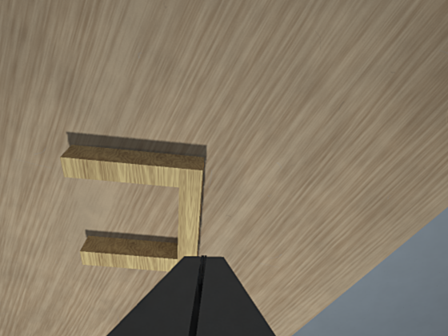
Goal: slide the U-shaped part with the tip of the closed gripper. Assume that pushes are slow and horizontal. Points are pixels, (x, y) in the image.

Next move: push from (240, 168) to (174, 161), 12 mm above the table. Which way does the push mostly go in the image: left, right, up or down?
left

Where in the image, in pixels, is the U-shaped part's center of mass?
(152, 216)

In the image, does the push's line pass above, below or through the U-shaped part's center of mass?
Above it

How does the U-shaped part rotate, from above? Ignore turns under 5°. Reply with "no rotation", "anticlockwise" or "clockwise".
anticlockwise
